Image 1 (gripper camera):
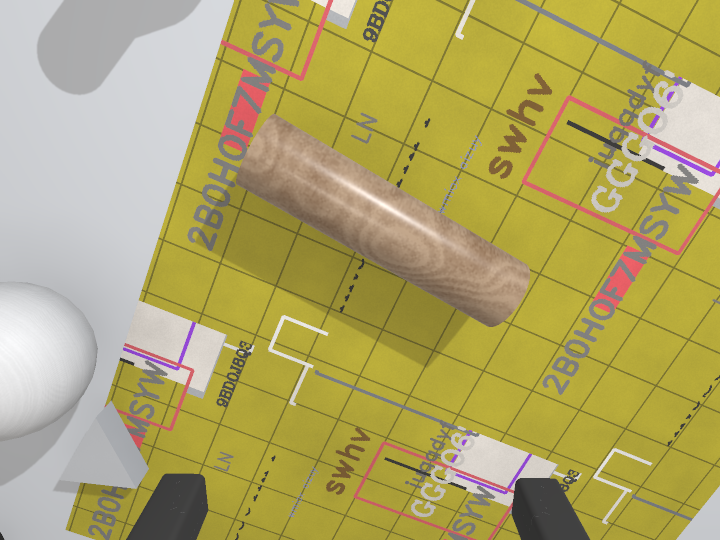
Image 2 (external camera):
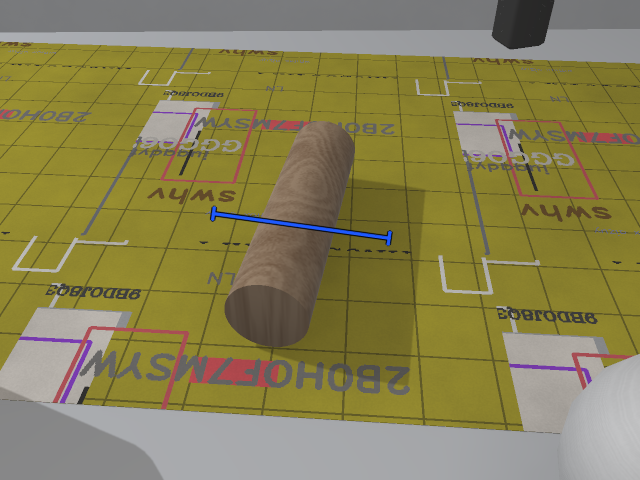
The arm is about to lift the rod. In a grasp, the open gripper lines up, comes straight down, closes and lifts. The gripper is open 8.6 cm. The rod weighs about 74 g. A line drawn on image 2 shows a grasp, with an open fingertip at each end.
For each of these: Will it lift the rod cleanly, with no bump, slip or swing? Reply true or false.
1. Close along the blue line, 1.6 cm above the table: true
